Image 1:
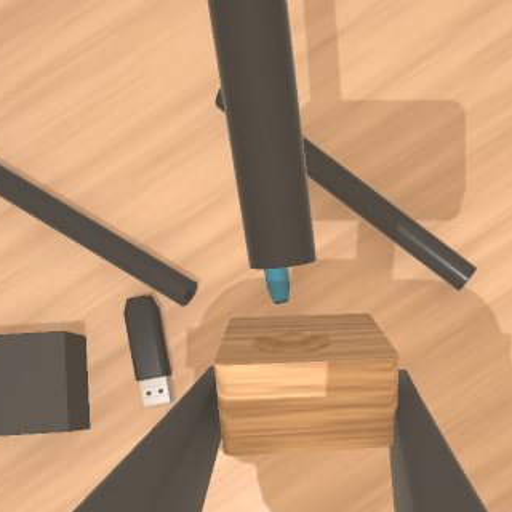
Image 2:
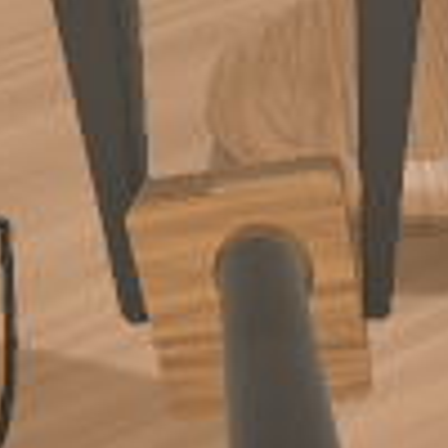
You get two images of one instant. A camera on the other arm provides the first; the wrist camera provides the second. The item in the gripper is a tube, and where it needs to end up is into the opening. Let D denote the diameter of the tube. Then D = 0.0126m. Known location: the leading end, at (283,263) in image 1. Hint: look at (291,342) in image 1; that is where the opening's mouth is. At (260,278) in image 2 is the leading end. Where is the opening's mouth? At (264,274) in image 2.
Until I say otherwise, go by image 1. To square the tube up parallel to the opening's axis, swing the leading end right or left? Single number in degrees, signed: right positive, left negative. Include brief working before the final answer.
Leading end at (283,263)
30 mm back along its center line: (258,81)
If it were straight, that would be at (274,79)
The difference has a component of 16.5 px left
At about 6.06 px/mm, that's 16.5 / 6.06 = 2.7 mm
Its back end leans asin(2.7 / 30) = 5° that way, so its leading end points right
Answer: -5
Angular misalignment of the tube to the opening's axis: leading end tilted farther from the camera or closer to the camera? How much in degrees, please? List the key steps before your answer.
If it were straight, the tube would be seen about 82° from end-on
It's seen about 83° from end-on
Its back end leans 83 - 82 = 1° farther from the camera, so its leading end points closer to the camera
Answer: Closer, 1°
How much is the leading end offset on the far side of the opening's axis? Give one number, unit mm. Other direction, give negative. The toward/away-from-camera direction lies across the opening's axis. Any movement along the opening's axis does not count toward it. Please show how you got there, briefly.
Image 1: leading end at (283,263), opening at (291,342)
Image 2: leading end at (260,278), opening at (264,274)
Let g be the gap along the axis, d the offset away from image 1's camera, and s the offset to the right in image 1
s ≈ -1.0 mm
In image 1 it looks 14.7 mm out along the axis: 0.96 g + 0.28 d = 14.7
In image 2 it looks 0.8 mm out along the axis: 0.28 g + 0.9 d + 0.33 s = 0.8
Solving: g = 16.4 mm, d = -3.9 mm
Answer: -3.9
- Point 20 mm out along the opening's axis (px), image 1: (287,241)
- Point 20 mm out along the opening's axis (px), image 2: (257,313)
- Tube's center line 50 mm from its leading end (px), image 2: (277,402)
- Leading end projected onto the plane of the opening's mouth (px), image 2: (265,248)
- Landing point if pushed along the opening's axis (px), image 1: (287,347)
